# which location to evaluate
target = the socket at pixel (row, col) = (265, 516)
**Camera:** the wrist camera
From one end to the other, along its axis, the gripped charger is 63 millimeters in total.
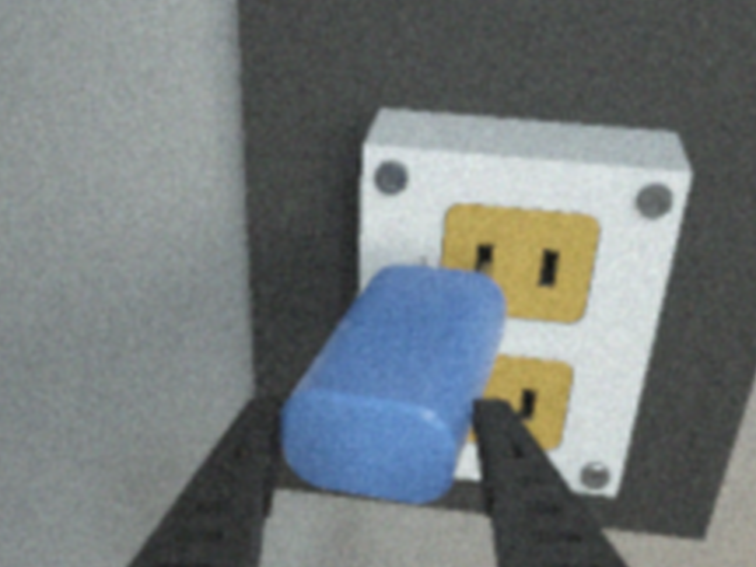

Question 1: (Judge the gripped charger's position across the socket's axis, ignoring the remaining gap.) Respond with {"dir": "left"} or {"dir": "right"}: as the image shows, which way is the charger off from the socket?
{"dir": "left"}
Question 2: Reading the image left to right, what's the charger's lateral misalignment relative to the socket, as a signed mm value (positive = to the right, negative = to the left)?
-11.8 mm
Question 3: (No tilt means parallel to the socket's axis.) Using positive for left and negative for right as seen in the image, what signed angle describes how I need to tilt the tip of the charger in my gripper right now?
8°
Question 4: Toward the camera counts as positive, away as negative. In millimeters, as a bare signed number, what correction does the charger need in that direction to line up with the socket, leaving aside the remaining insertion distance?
1.9
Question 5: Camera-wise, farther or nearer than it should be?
Farther
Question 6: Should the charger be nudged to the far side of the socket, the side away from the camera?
No
